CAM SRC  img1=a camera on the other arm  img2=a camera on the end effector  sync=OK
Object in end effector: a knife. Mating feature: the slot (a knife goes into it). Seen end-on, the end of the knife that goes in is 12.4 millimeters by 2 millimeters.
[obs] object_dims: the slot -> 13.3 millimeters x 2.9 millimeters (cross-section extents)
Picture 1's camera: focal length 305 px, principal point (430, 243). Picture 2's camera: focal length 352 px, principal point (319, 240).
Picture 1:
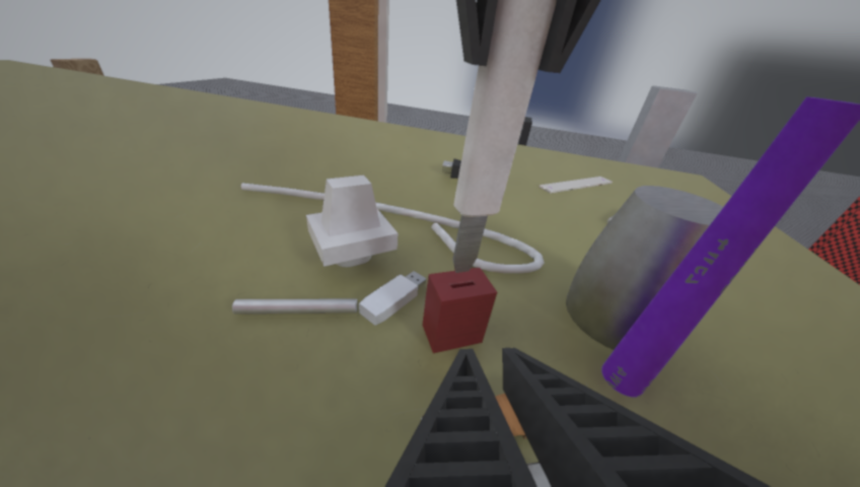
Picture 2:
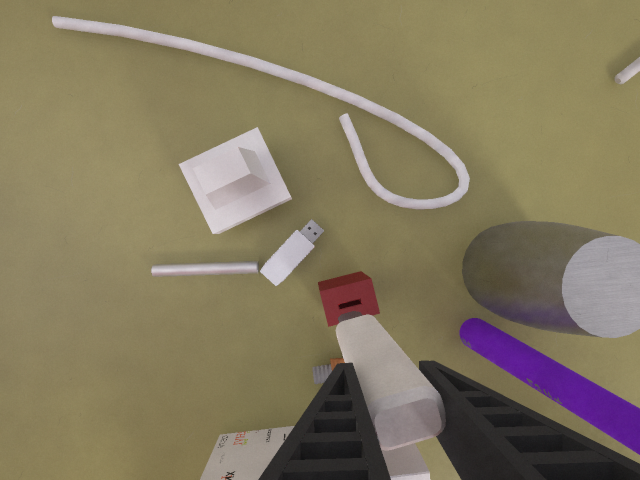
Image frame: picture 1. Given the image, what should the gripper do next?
Shift the knife 1.8 mm right and 3.6 mm farther from the camera. Then push it straight in.
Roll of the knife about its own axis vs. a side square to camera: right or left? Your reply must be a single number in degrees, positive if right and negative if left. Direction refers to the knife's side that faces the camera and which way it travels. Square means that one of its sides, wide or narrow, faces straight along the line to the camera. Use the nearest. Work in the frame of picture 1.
32
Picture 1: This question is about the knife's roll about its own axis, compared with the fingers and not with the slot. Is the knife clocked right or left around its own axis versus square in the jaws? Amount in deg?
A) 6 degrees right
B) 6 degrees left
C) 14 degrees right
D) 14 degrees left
C
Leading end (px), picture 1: (462, 271)
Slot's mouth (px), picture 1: (463, 284)
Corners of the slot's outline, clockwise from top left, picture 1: (450, 284), (473, 280), (475, 284), (452, 287)
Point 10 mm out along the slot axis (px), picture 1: (466, 269)
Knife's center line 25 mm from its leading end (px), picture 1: (471, 229)
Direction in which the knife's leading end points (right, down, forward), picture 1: [-0.11, 0.82, 0.56]
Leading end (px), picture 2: (347, 313)
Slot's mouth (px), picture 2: (350, 304)
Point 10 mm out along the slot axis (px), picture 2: (352, 307)
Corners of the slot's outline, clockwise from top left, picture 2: (338, 304), (360, 299), (361, 303), (339, 309)
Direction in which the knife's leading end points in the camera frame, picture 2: [-0.05, -0.02, 1.00]
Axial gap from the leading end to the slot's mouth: 11.0 mm
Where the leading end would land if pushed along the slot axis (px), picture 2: (345, 309)
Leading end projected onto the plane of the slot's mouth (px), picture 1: (458, 287)
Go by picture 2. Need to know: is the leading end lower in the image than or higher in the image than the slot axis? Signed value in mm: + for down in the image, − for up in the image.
2.9
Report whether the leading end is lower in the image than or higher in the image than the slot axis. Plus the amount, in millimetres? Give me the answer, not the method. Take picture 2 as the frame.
2.9 mm lower
